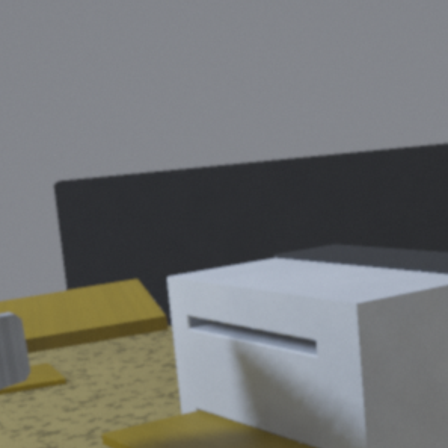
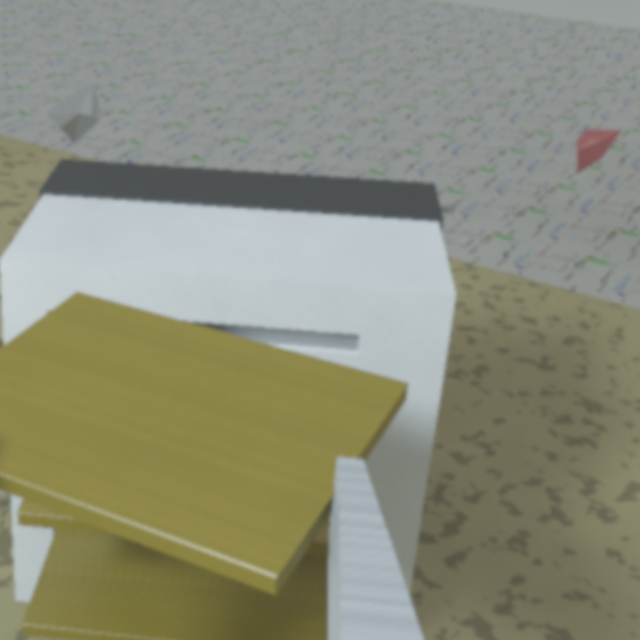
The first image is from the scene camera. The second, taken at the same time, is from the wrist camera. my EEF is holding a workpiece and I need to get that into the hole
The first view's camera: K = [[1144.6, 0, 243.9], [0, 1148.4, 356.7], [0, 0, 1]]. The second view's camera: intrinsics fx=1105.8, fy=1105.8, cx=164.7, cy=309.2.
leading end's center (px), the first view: (151, 301)
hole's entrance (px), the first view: (246, 334)
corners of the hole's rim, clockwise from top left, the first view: (187, 316), (315, 341), (316, 355), (188, 328)
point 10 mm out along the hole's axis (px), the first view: (209, 342)
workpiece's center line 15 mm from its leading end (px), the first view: (80, 313)
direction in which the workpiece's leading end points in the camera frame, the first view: [0.97, -0.17, 0.16]
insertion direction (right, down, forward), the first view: [0.84, -0.19, 0.50]
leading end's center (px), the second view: (231, 341)
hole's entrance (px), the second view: (201, 331)
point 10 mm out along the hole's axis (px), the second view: (195, 358)
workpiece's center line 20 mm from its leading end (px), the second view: (166, 405)
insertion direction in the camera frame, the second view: [0.13, -0.44, 0.89]
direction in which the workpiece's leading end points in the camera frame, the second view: [0.48, -0.41, 0.77]
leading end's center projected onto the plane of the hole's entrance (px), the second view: (243, 269)
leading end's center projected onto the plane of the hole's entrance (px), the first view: (257, 282)
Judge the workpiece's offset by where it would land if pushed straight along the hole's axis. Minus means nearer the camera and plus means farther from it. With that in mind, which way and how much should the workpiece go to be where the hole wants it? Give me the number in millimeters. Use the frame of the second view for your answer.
+13 mm
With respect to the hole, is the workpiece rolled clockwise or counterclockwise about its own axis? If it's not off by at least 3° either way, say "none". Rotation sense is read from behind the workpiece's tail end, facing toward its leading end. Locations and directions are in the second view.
none
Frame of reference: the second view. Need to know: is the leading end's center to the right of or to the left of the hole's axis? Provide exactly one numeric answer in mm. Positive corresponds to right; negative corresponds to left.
5
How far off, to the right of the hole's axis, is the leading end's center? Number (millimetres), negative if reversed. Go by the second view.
5
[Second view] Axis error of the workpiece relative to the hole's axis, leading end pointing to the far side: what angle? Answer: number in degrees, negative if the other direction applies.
-6
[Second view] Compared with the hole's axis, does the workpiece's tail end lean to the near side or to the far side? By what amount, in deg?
6° to the far side
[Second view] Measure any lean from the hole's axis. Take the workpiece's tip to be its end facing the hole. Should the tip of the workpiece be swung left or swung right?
It should be swung left.
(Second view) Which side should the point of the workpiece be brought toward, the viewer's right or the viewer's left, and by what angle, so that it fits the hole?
The viewer's left, 21°
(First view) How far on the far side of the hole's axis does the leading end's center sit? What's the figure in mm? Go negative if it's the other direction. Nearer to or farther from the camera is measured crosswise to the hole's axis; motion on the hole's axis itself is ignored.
-9
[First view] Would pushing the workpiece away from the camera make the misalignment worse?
No
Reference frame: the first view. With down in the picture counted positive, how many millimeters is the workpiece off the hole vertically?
-11 mm
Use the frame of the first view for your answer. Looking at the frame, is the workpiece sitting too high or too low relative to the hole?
Too high
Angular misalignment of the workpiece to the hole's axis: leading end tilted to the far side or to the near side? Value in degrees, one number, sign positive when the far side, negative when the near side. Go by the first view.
-21
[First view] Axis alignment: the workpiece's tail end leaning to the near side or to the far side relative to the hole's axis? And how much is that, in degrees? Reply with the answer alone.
21° to the far side
